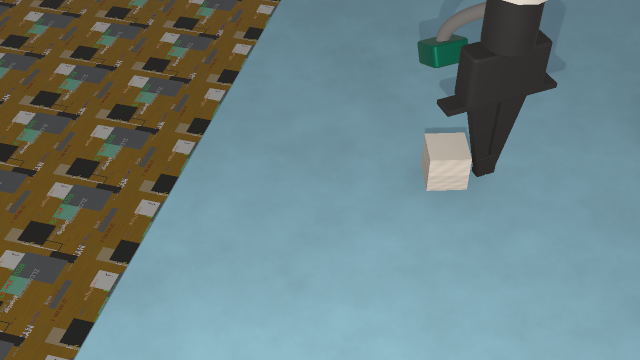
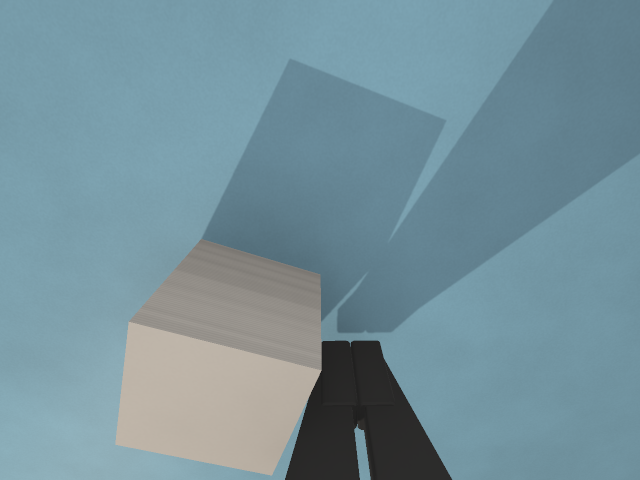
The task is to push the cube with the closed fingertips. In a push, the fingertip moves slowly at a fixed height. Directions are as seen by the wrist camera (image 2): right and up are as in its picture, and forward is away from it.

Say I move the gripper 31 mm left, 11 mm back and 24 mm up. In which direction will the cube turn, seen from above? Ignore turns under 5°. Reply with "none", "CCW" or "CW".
CCW
